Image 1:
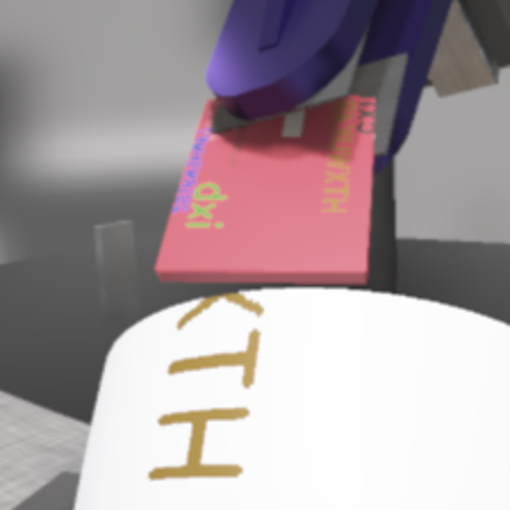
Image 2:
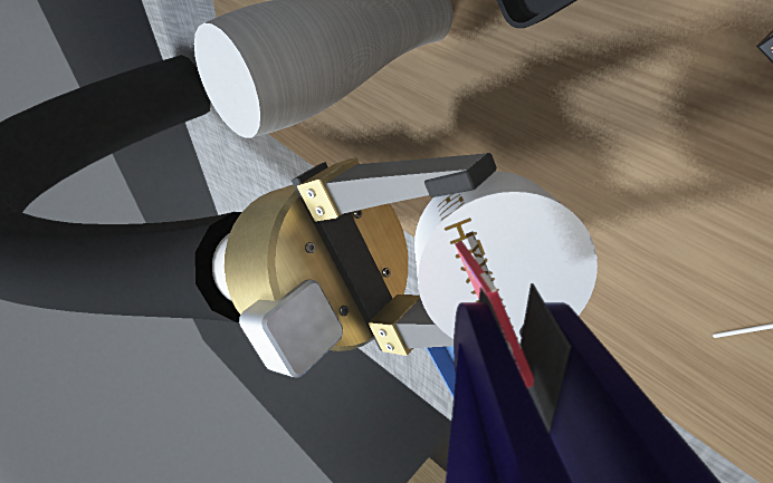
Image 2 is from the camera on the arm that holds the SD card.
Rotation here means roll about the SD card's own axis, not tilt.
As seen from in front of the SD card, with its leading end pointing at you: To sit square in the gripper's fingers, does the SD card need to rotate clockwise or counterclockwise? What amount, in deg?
Counterclockwise, 25°
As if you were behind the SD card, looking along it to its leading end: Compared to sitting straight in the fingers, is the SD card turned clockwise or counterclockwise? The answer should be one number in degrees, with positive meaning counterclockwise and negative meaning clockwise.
25
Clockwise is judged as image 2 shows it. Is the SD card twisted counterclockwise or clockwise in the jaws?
Counterclockwise
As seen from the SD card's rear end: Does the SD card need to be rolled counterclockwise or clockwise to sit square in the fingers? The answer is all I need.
Clockwise
